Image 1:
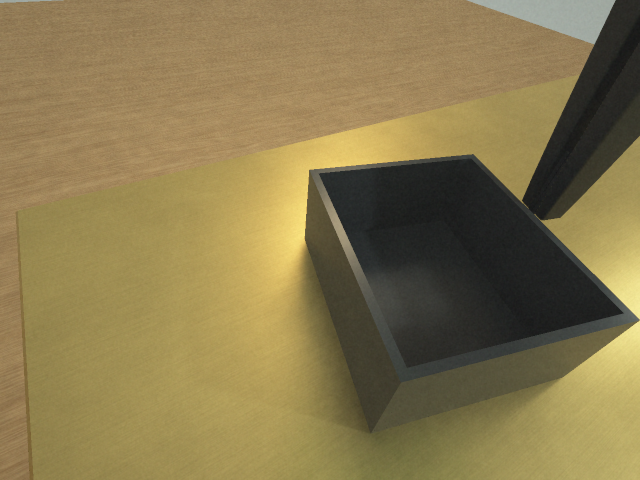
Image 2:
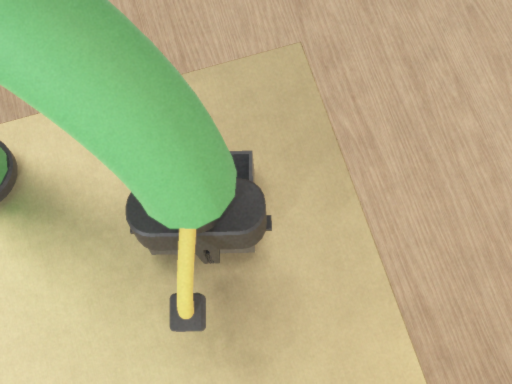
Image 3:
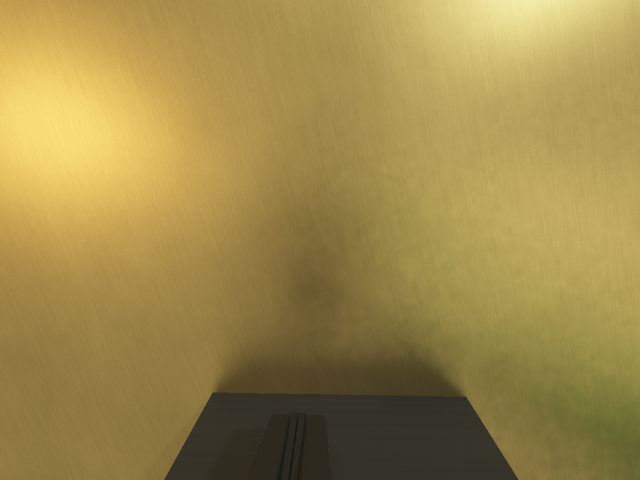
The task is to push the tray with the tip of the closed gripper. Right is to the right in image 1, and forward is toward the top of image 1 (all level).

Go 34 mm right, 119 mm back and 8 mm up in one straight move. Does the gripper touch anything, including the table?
No.
